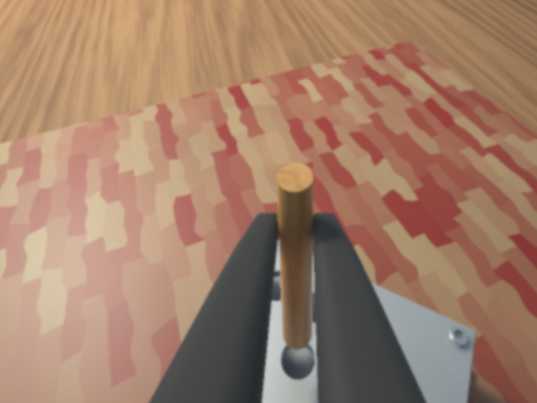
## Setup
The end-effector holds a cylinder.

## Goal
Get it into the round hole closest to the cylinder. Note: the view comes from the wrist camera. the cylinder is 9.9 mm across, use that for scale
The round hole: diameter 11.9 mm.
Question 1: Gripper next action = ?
It's lined up and straight, so slide it straight in.
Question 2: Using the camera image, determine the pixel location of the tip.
x=297, y=332
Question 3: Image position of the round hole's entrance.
x=297, y=359
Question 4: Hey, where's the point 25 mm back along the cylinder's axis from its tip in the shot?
x=296, y=282
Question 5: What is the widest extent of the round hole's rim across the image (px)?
40
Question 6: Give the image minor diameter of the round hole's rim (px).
34
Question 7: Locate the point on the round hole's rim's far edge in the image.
x=297, y=339
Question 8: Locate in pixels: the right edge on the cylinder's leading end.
x=312, y=331
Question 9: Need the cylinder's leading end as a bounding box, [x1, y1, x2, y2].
[282, 316, 312, 349]
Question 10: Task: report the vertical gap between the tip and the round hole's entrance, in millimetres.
15.6
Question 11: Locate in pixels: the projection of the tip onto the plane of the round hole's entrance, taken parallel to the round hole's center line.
x=298, y=360
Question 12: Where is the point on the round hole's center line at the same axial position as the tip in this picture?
x=297, y=331
